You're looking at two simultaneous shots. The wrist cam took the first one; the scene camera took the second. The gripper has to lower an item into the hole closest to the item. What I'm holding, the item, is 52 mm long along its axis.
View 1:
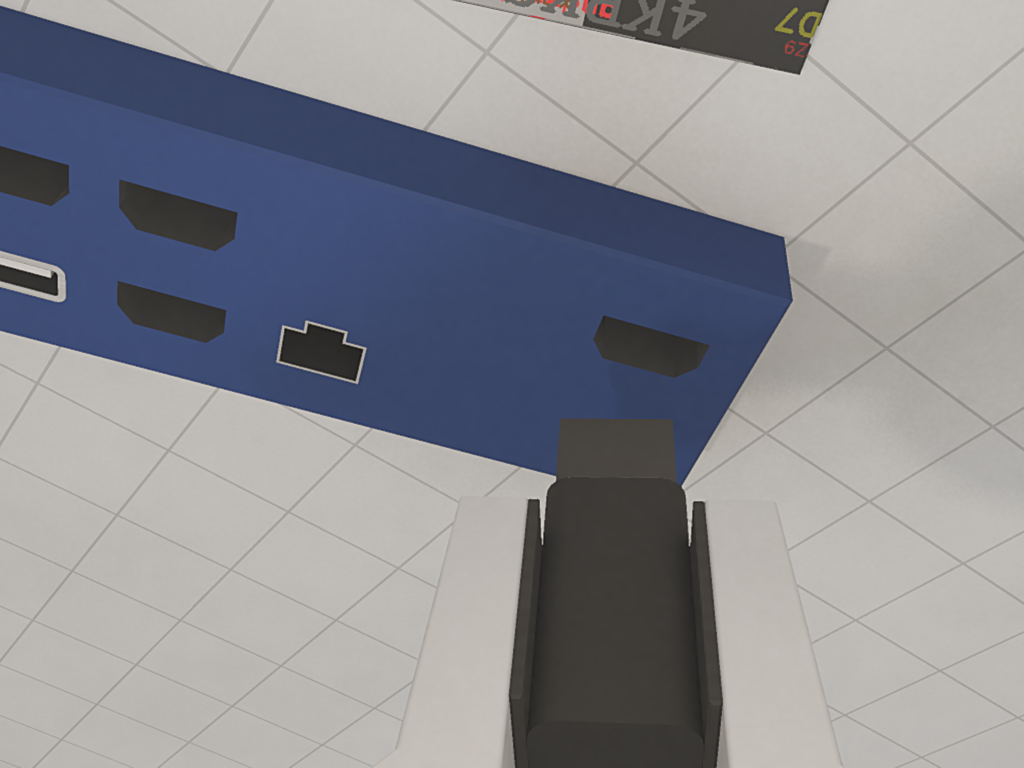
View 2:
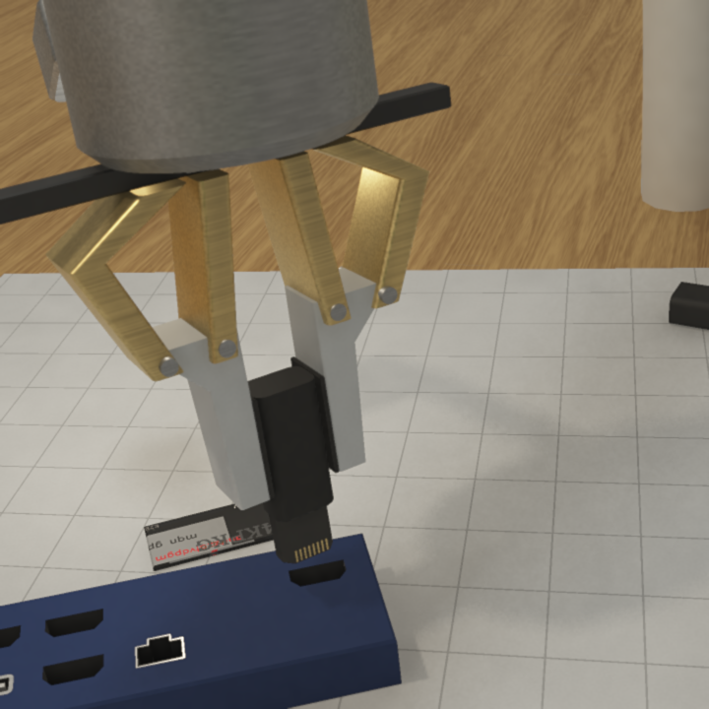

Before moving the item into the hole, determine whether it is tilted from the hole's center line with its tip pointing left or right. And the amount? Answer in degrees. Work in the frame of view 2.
1.0 degrees right
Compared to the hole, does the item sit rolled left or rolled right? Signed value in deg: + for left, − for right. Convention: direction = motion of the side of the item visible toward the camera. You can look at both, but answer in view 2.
-19.0
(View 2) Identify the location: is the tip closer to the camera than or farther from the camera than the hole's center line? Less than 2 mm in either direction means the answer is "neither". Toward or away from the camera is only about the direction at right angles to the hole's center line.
Closer
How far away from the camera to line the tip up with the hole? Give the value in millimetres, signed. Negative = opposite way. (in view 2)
6.0
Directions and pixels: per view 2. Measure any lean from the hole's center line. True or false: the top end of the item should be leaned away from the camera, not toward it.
False
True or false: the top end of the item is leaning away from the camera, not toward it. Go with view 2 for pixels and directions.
True
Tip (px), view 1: [616, 437]
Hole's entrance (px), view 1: [647, 349]
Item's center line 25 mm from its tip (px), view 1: [615, 566]
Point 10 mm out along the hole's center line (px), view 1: [646, 396]
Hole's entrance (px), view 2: [318, 573]
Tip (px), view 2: [307, 551]
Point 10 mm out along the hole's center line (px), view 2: [314, 546]
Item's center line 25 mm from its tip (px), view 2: [293, 473]
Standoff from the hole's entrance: 13.6 mm
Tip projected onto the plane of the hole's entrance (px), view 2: [312, 588]
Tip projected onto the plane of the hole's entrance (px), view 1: [618, 372]
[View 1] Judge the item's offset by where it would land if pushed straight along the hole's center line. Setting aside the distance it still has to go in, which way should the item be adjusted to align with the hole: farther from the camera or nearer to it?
Nearer
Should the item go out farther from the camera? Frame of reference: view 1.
No
